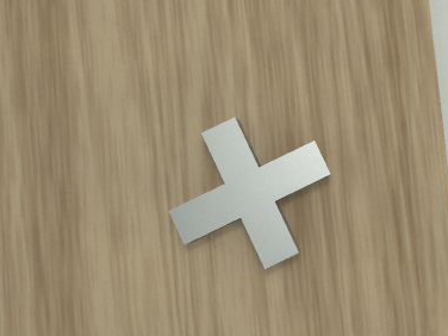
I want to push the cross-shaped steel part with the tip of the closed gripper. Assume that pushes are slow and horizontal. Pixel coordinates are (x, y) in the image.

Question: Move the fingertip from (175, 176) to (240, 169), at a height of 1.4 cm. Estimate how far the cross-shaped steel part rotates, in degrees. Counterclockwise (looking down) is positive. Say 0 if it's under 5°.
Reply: -27
